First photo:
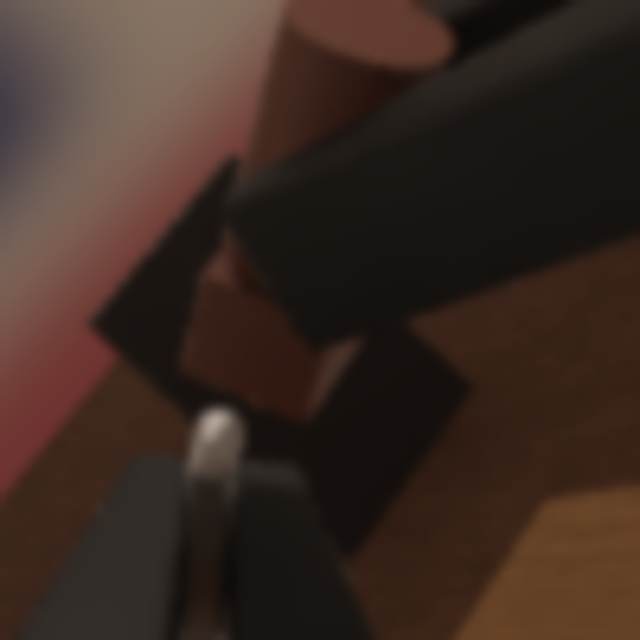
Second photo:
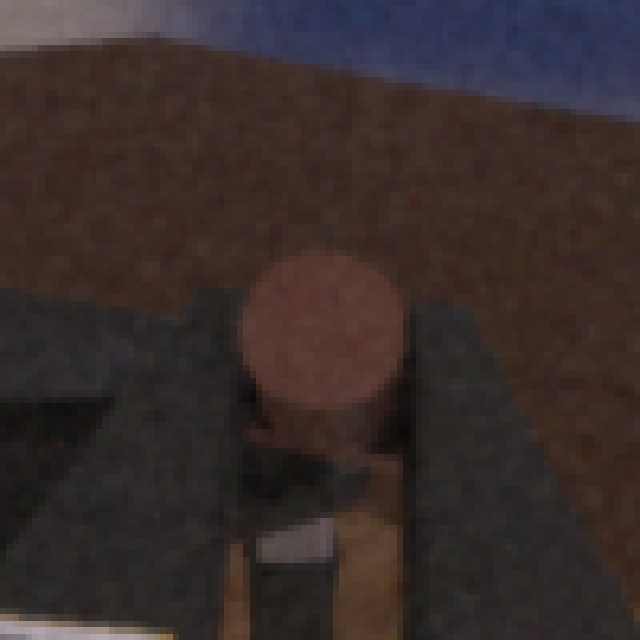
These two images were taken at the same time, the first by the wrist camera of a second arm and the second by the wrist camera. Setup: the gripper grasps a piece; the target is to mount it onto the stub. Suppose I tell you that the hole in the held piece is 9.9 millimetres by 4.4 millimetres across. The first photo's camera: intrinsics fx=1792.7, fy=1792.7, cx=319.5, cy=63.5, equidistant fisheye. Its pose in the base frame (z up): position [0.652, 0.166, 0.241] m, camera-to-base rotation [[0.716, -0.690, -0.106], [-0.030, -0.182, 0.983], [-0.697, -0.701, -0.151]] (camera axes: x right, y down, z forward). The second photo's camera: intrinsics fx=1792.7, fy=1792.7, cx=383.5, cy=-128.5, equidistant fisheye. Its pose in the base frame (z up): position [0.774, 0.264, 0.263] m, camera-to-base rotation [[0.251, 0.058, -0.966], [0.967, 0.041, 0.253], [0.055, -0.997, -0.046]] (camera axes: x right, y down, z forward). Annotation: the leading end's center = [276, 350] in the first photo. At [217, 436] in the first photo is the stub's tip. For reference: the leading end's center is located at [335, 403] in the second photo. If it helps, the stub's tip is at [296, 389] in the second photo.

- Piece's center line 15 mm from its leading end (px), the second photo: [329, 369]
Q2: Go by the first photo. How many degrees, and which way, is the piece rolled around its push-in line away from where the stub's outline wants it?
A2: 15° clockwise.
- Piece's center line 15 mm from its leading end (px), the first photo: [320, 193]
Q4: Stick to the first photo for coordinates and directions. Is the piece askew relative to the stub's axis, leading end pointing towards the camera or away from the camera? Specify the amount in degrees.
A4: 4 degrees away
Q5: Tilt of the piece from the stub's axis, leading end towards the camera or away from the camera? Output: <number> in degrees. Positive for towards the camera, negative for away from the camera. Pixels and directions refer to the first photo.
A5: -4
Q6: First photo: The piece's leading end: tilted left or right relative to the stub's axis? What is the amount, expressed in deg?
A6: 9 degrees left
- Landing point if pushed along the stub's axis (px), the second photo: [333, 426]
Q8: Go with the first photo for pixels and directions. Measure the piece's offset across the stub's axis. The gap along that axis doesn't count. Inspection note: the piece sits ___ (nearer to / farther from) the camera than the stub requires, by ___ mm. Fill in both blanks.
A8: Farther from, 3.2 mm
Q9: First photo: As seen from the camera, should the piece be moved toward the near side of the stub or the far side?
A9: near
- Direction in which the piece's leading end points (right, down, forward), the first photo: [-0.24, 0.88, 0.41]
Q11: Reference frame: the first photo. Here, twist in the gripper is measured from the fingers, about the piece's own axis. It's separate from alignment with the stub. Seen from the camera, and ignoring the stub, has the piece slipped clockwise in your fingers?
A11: Yes
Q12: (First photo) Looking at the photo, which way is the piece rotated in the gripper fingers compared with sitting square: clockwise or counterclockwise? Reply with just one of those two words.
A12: clockwise
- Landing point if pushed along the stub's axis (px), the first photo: [270, 419]
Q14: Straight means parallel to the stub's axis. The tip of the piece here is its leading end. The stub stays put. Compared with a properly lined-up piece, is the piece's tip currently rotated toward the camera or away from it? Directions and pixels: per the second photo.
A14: The tip is rotated 10° away from the camera.
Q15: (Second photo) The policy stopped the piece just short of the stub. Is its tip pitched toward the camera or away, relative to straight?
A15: Its tip is pitched away from the camera.
